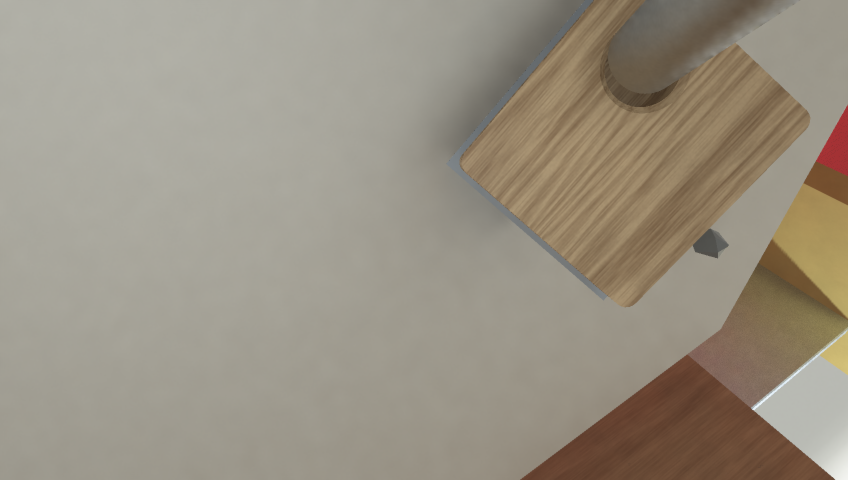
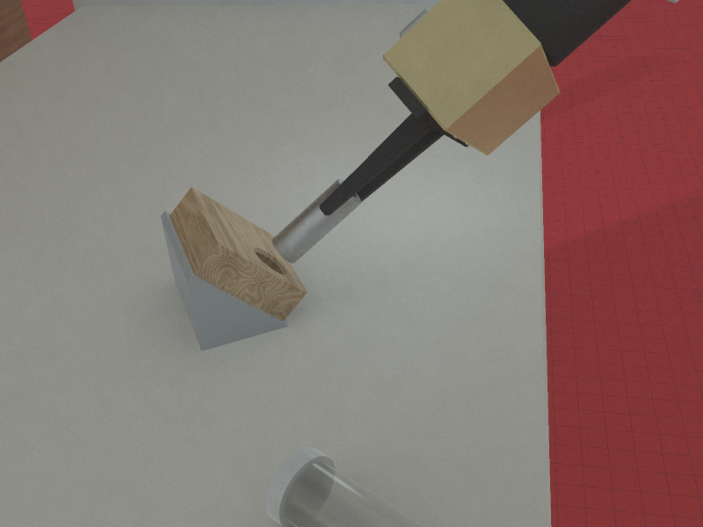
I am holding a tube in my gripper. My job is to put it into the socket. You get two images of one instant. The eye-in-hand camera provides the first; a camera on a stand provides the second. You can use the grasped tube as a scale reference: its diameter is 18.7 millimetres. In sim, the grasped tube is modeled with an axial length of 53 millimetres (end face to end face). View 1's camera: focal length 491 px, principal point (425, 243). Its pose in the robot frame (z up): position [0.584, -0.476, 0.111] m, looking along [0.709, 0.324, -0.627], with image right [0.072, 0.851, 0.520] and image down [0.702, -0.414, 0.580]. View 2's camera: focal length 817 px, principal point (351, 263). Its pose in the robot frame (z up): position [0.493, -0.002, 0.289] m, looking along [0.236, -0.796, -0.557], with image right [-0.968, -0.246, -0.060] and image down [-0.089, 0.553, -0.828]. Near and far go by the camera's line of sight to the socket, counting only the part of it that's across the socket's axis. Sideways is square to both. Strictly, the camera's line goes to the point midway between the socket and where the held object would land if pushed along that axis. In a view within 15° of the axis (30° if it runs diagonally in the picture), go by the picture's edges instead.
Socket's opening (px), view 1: (645, 66)
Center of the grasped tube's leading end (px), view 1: (645, 56)
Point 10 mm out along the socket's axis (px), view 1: (661, 59)
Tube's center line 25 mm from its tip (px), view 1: (701, 8)
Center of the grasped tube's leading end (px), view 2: (283, 250)
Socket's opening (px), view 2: (270, 261)
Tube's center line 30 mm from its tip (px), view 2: (321, 216)
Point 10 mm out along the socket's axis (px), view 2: (281, 248)
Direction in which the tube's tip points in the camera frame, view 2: [-0.73, 0.63, 0.26]
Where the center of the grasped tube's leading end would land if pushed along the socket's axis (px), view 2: (274, 262)
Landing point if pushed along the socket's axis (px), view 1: (632, 63)
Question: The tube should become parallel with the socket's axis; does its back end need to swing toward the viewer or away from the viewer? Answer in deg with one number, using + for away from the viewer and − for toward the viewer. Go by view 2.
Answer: 5
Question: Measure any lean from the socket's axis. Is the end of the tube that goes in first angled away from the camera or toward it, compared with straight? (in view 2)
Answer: away
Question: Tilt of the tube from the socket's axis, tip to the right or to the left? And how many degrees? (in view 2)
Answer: Left, 8 degrees
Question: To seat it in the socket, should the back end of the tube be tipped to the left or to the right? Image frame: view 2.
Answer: left
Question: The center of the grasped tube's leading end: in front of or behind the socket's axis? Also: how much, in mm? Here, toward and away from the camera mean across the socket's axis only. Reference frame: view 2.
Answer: Behind, 3 mm
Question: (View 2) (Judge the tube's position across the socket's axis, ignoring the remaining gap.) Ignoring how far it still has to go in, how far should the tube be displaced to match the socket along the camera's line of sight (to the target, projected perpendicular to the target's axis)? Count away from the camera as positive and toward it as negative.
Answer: -3 mm
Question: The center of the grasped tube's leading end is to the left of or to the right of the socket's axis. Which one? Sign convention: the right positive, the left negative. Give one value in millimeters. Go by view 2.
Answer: 2
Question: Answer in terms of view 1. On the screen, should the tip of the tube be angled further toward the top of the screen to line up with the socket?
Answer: Yes
